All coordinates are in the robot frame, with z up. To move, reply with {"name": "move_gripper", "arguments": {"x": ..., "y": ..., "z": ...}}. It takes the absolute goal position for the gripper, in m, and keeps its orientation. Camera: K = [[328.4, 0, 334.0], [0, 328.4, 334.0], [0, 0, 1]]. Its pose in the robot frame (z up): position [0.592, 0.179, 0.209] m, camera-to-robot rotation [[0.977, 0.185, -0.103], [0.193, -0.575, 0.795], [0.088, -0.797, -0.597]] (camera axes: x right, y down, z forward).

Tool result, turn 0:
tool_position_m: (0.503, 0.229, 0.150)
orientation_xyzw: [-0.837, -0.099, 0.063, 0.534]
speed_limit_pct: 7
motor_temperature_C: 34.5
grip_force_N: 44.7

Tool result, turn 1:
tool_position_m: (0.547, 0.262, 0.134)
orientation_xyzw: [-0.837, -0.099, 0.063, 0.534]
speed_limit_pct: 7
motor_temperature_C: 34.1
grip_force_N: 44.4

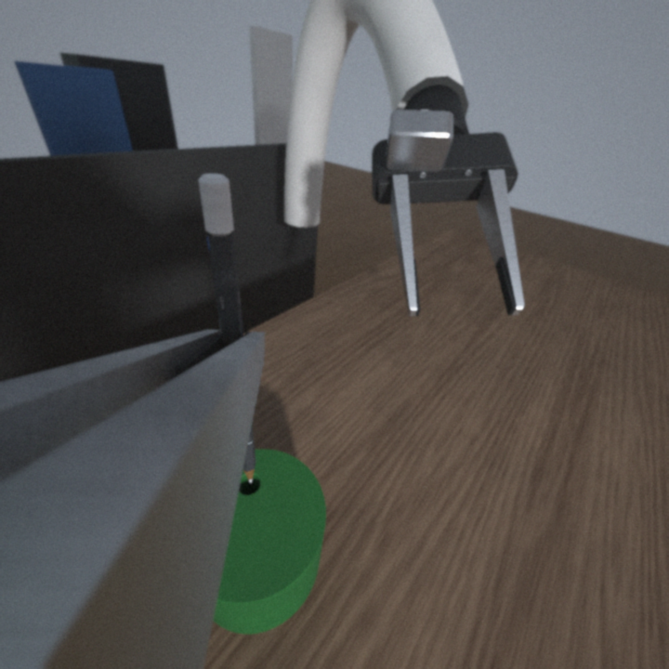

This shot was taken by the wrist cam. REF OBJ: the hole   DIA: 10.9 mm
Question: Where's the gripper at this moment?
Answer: (0.547, 0.262, 0.134)
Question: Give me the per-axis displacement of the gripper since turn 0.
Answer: (0.044, 0.033, -0.016)
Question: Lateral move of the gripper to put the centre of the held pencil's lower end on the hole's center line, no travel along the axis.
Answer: {"name": "move_gripper", "arguments": {"x": 0.546, "y": 0.262, "z": 0.134}}
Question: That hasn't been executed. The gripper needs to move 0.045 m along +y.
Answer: {"name": "move_gripper", "arguments": {"x": 0.547, "y": 0.307, "z": 0.134}}
